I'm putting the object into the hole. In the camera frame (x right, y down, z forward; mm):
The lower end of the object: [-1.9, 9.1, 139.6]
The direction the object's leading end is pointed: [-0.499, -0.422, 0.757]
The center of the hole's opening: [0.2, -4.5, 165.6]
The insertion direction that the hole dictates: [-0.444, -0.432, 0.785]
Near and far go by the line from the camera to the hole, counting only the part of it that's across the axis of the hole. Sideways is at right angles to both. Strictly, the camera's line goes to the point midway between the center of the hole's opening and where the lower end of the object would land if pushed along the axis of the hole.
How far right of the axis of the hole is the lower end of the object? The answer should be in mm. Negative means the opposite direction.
-11.4
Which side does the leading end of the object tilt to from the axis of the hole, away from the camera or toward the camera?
Toward
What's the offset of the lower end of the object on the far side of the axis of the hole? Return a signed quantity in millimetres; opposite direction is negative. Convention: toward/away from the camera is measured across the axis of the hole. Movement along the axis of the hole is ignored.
-9.6
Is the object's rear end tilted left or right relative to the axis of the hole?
Right
